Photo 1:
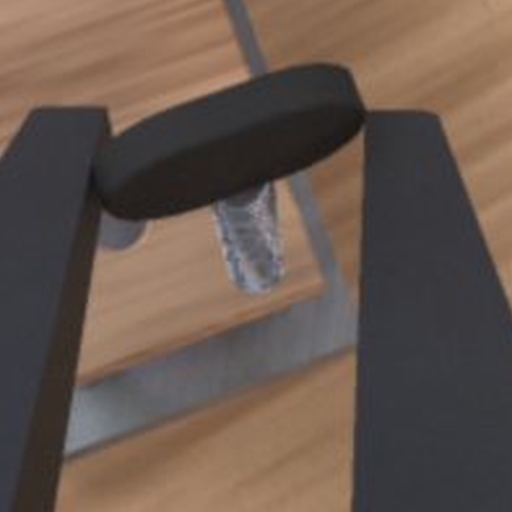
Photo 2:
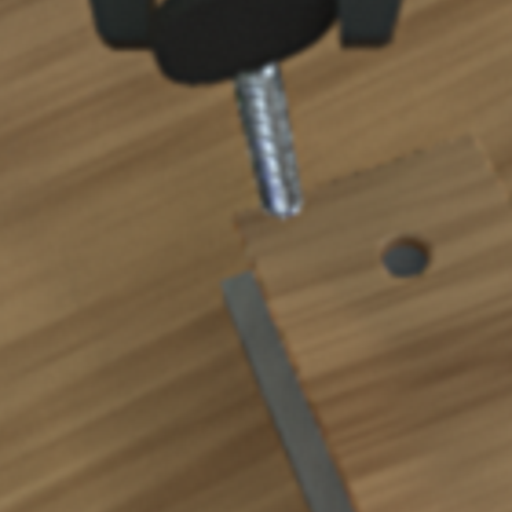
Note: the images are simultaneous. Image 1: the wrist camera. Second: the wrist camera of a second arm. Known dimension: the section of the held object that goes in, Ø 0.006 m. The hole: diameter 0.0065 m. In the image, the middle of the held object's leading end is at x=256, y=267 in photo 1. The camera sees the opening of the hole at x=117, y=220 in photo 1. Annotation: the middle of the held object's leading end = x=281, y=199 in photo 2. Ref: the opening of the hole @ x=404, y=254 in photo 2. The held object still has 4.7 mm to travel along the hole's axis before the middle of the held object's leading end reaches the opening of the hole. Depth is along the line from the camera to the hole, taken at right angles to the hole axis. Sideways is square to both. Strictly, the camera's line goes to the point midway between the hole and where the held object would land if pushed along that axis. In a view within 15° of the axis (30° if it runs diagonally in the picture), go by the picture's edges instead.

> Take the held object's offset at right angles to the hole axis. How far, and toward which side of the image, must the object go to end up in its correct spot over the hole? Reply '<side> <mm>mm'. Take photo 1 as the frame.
left 10.4mm
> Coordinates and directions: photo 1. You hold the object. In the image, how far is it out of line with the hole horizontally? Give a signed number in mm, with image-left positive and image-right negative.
-10.4 mm
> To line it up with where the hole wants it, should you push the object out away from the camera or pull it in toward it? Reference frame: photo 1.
Push out
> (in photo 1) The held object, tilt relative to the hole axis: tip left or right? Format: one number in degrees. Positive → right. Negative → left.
-2.7
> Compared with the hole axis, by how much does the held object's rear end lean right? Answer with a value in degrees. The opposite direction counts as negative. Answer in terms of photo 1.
2.7
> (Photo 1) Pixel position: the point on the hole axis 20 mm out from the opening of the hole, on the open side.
x=80, y=170
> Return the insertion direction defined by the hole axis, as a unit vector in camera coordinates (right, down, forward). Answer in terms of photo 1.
[0.01, 0.42, 0.91]
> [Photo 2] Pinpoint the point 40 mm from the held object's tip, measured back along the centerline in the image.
x=245, y=21
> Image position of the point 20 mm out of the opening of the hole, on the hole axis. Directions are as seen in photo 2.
x=406, y=175
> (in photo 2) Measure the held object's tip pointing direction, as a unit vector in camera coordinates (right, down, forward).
[0.03, 0.65, 0.76]
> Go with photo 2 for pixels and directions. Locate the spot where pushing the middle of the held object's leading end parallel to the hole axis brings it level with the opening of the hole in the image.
x=283, y=217
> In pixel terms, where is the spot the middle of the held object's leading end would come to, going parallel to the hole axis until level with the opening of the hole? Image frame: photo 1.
x=260, y=277
